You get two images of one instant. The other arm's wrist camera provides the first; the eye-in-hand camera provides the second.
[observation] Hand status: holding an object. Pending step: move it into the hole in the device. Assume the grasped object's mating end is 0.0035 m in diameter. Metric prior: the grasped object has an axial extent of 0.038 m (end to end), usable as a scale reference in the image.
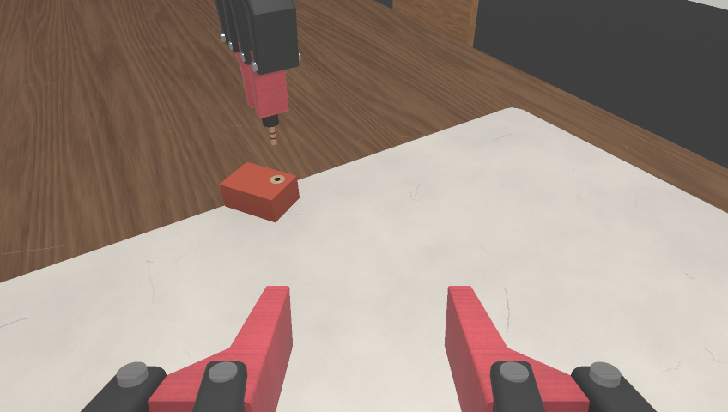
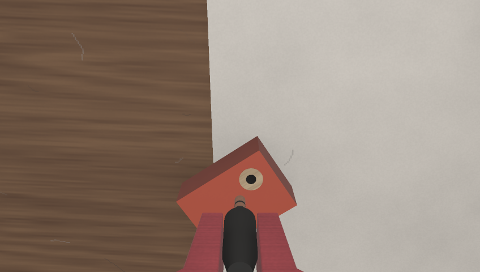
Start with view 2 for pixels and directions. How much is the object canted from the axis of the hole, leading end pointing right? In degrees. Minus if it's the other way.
0
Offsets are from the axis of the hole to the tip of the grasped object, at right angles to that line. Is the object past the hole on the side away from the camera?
No
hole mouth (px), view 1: (277, 179)
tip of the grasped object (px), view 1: (274, 144)
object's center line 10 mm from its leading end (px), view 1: (271, 129)
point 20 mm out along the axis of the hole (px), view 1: (273, 151)
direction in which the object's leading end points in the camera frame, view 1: [0.01, 0.79, 0.61]
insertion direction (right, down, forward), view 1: [0.01, 0.79, 0.61]
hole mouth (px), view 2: (251, 179)
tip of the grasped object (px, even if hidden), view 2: (239, 199)
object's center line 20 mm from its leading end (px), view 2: (239, 231)
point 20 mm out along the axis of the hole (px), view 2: (252, 203)
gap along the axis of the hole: 0.0223 m
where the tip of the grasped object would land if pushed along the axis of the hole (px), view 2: (239, 172)
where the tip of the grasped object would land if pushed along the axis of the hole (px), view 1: (279, 174)
